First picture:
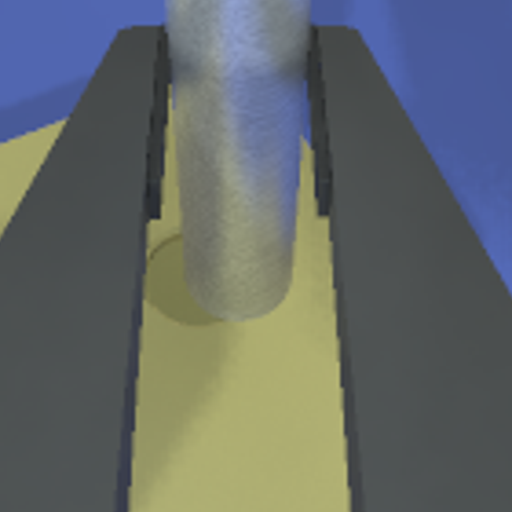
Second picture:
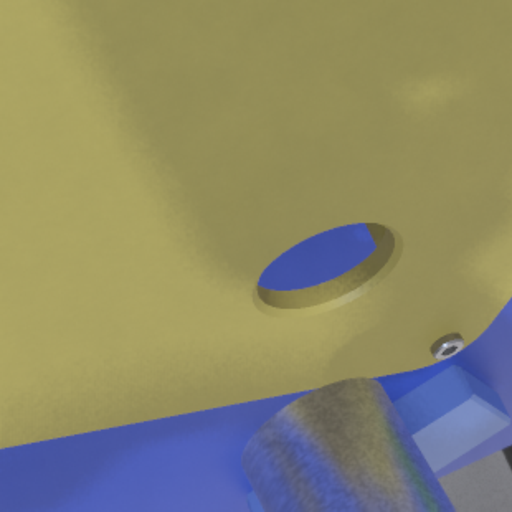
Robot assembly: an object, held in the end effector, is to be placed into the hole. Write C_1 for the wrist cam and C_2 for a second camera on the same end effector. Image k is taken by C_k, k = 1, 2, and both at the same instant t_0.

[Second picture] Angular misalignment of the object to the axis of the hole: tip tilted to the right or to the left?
left
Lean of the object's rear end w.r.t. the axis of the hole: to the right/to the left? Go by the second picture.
right
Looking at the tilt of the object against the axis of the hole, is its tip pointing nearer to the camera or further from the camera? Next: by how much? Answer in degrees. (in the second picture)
further, 2°
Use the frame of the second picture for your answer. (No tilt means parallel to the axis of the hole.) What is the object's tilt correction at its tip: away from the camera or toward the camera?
The tip needs 2° toward the camera.
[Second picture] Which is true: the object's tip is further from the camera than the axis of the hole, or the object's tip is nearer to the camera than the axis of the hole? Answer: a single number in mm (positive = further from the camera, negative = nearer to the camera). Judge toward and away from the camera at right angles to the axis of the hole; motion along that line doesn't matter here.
-4.1
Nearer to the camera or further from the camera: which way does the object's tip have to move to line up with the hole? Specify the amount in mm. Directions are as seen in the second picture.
further, 4.1 mm
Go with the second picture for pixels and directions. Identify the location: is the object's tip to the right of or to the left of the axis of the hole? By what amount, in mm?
left, 6.8 mm
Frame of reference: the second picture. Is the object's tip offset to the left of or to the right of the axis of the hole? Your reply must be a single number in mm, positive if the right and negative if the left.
-6.8
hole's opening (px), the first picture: [197, 275]
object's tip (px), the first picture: [238, 272]
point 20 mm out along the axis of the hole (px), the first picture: [209, 208]
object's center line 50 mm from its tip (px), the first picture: [238, 43]
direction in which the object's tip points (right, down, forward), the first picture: [0.00, 0.62, 0.78]
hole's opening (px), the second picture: [330, 271]
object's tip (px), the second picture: [314, 427]
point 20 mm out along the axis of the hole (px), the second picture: [407, 441]
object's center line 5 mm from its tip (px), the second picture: [339, 472]
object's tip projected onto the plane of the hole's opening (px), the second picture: [254, 281]
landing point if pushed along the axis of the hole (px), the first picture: [226, 323]
